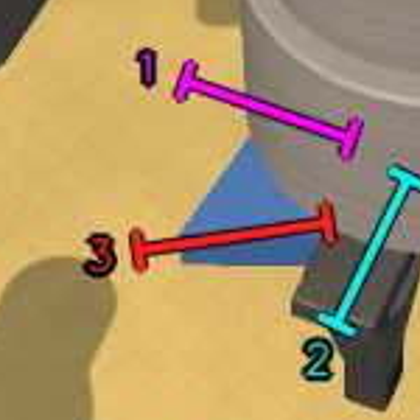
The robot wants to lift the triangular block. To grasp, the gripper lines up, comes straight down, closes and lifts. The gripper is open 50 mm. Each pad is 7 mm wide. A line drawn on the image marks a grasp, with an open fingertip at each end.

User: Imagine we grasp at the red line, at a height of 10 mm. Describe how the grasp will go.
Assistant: It's held firmly, and lifts cleanly.
